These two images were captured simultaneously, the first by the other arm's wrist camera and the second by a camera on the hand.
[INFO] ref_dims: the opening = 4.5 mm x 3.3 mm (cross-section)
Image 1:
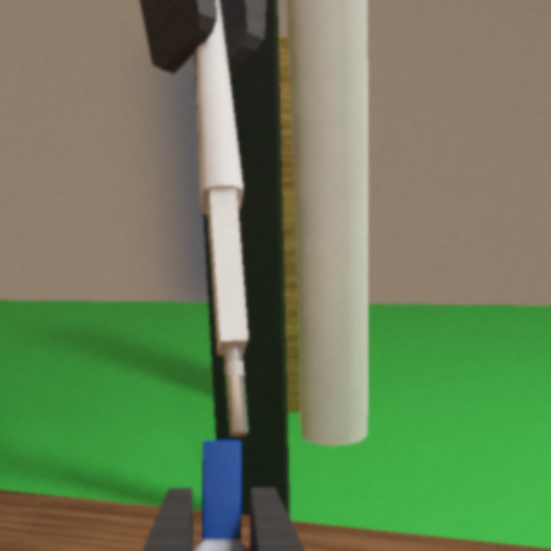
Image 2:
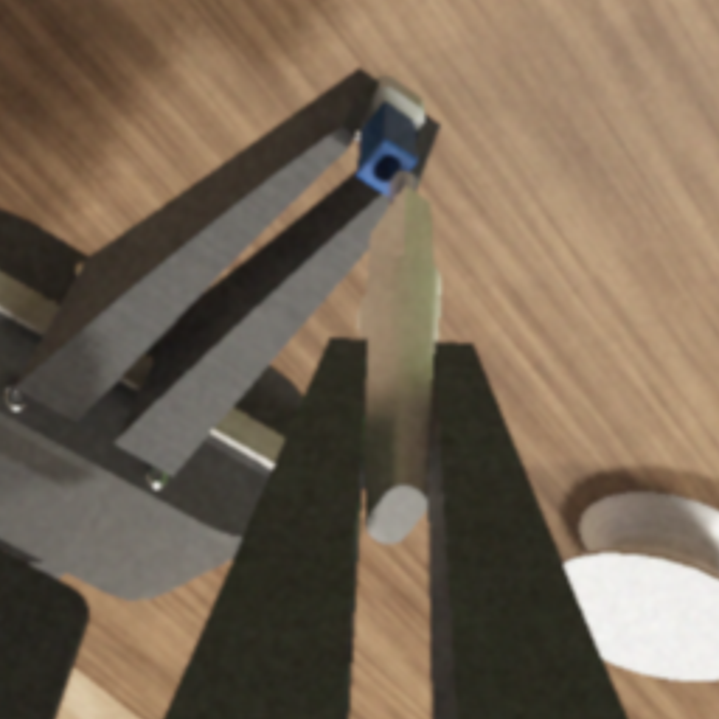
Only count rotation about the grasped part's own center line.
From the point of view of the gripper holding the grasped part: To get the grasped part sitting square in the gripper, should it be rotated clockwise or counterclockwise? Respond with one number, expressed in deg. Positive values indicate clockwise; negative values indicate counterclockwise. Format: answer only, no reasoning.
-31.8
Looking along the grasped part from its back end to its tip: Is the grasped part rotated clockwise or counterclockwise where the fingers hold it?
clockwise
